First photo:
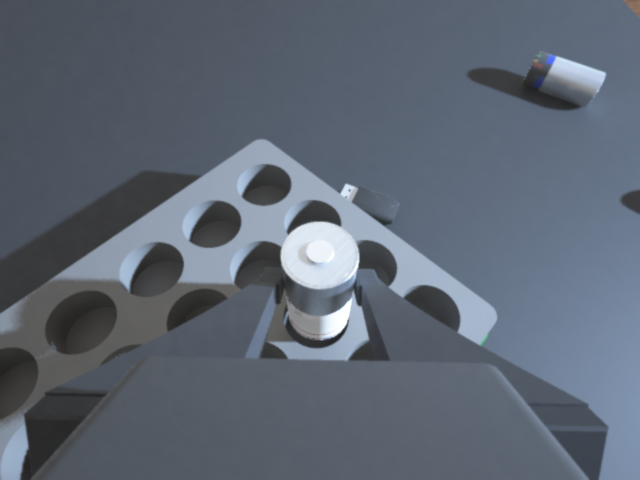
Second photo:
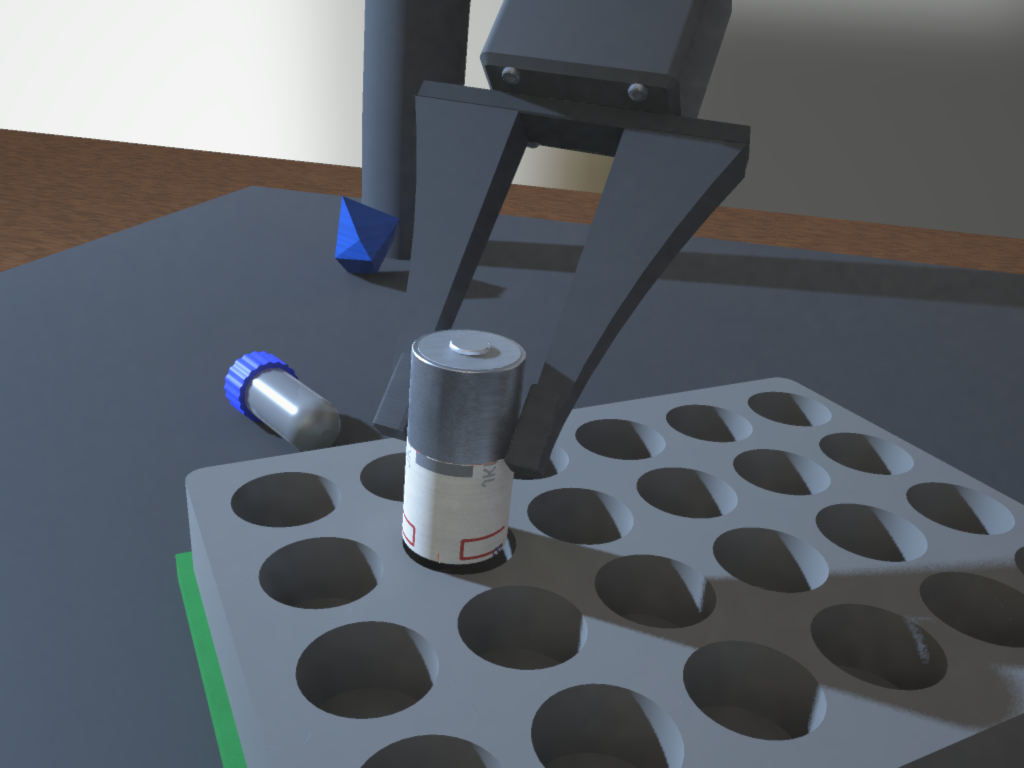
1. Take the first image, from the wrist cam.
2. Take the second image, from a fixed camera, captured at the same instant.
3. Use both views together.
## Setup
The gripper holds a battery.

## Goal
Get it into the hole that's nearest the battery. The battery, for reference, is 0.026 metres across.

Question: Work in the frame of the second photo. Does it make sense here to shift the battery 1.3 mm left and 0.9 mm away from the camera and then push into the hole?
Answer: No. That move goes the wrong way. Shift the battery 1.3 mm right and 0.9 mm away from the camera. Then slide it straight in.
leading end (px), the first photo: x=318, y=311
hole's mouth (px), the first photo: x=316, y=316
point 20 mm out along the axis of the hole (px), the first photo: x=318, y=297
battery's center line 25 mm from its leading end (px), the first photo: x=319, y=286
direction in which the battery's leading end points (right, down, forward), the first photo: [-0.01, 0.53, 0.85]
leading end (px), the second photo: x=454, y=534
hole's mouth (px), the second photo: x=459, y=540
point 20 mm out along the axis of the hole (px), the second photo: x=462, y=471
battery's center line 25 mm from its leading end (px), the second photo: x=461, y=446
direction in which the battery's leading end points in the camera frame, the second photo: [-0.09, 0.91, 0.40]
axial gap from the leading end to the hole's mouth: 2.4 mm
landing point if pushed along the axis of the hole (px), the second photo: x=454, y=542
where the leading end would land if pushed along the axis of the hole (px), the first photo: x=318, y=313
